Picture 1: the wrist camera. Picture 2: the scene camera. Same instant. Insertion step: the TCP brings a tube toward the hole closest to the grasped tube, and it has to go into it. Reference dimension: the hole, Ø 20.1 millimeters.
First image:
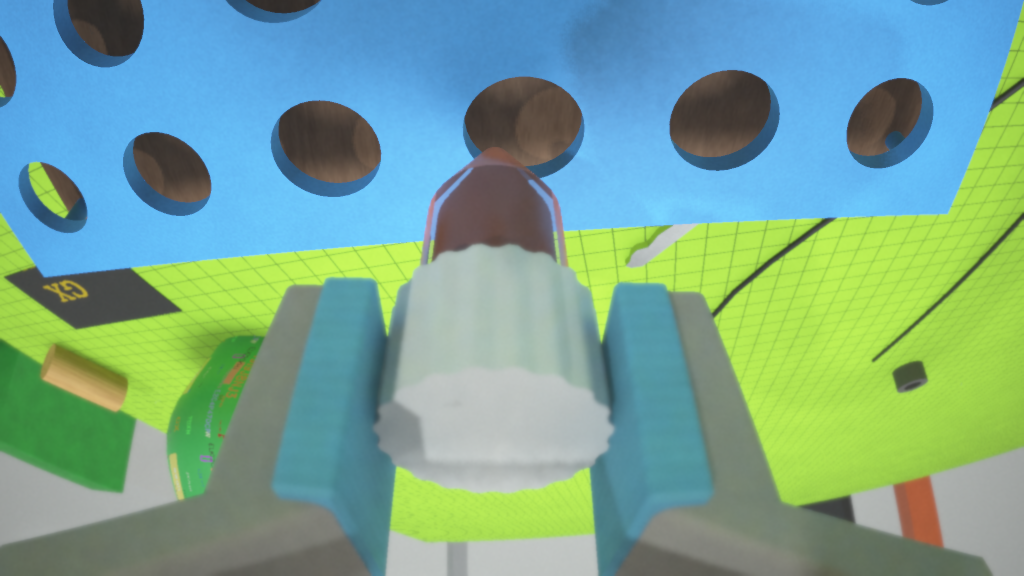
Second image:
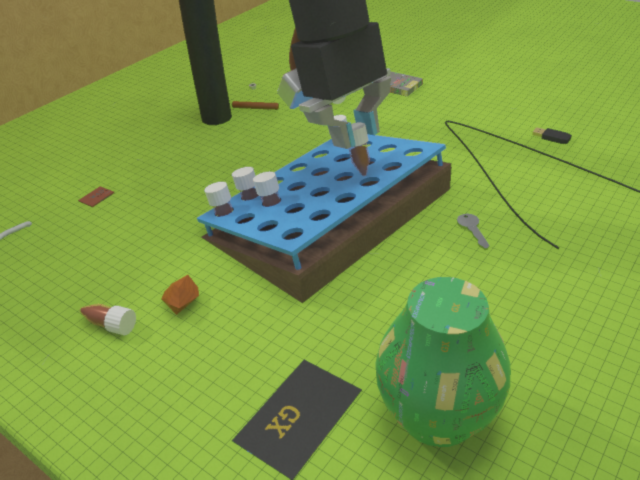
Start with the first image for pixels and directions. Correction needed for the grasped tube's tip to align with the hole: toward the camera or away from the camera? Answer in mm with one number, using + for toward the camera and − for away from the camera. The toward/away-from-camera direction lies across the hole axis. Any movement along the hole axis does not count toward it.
-0.1

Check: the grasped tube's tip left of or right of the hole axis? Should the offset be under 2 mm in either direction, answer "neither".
left

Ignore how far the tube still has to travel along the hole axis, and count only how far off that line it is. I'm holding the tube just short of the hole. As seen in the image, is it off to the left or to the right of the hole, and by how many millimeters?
To the left, 4.6 mm

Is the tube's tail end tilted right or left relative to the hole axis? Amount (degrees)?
0.7° right

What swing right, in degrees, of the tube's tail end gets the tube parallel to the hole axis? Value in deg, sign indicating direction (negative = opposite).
-0.7

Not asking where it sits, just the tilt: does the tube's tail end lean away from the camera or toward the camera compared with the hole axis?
toward

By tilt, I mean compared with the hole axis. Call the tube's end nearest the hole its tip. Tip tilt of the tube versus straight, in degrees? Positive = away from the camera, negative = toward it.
+2.3°

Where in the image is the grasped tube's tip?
(495, 159)

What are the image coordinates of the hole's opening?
(523, 131)

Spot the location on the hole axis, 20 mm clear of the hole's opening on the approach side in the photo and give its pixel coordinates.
(526, 205)

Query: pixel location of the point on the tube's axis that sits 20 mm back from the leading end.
(494, 241)

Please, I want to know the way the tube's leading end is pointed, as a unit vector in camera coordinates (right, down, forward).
[-0.02, -0.68, 0.73]

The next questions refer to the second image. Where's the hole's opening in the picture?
(369, 181)

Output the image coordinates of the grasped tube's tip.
(364, 175)

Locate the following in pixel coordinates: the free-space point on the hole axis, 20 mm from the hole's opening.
(365, 162)

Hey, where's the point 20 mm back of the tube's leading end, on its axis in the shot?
(359, 156)

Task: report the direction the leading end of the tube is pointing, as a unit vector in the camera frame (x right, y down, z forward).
[0.24, 0.86, 0.45]

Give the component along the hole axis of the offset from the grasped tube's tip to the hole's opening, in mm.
8.7

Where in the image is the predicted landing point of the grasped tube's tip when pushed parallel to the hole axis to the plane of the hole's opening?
(366, 183)

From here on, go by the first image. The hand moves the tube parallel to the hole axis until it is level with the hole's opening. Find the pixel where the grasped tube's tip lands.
(496, 130)

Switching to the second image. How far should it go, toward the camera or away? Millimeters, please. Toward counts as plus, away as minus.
-2.8 mm

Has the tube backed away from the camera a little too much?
No
